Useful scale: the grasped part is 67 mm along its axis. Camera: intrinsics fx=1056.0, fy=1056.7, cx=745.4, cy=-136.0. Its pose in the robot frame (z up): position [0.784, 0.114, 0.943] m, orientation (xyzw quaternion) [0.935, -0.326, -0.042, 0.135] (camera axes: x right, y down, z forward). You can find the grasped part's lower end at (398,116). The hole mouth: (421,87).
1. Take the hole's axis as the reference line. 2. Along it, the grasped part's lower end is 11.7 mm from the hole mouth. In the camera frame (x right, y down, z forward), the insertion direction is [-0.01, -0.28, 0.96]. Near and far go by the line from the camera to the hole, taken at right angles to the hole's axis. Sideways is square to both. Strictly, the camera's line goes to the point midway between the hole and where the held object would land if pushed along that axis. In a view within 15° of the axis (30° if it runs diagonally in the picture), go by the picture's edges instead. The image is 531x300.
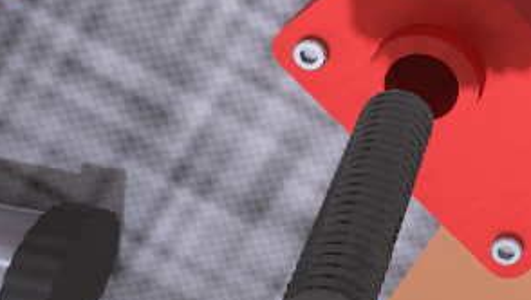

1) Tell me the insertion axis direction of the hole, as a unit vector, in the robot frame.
[0.00, 0.00, -1.00]
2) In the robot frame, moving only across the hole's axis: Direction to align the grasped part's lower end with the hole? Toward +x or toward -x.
-x
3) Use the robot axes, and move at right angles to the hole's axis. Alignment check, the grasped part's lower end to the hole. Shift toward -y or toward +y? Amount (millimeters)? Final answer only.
-y, 1.2 mm
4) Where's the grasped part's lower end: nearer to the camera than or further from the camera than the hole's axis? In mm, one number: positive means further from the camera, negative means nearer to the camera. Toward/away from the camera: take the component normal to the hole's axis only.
-1.7
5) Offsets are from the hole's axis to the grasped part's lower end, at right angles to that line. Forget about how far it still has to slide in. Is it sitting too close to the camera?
Yes
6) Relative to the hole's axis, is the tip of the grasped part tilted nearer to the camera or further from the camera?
Nearer
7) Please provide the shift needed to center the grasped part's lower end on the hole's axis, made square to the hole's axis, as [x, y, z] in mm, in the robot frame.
[-1.4, -1.2, 0.0]
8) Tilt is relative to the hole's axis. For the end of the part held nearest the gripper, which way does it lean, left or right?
right
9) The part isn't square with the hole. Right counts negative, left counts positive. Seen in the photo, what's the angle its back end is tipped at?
-7.2°
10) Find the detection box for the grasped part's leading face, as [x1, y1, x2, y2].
[362, 88, 433, 144]
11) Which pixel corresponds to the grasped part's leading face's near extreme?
(413,92)
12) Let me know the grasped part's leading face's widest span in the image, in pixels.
71 px
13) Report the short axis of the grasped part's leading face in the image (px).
55 px
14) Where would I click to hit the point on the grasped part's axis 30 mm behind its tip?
(335,286)
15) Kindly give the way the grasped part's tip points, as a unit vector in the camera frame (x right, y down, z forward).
[-0.06, -0.42, 0.90]
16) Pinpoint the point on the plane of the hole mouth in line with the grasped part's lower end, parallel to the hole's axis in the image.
(422,76)
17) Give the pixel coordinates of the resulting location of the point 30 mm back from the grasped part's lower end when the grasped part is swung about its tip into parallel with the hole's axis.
(315,254)
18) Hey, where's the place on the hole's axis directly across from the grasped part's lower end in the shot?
(397,128)
